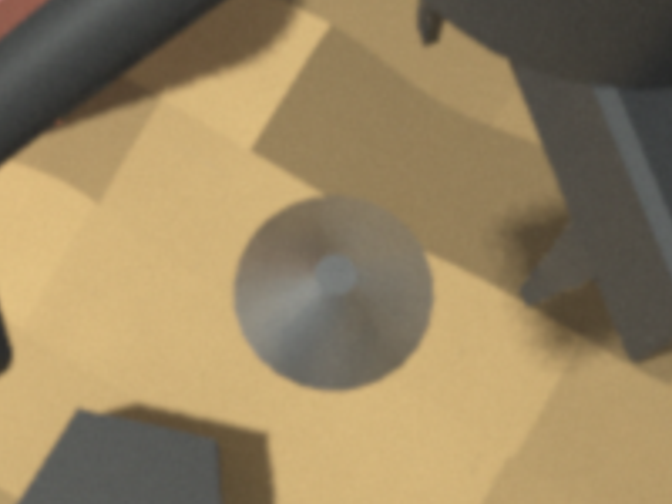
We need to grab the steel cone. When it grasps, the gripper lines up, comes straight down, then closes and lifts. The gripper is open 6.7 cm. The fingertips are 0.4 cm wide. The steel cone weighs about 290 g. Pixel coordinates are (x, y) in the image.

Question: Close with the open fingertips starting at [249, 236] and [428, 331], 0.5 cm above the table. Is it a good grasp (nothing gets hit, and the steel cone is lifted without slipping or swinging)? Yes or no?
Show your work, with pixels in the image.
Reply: Way in: clear.
The fingers overlap it by 2.1 cm from their tips.
They meet a corner or a slope.
That's too steep for friction to hold.
Answer: No
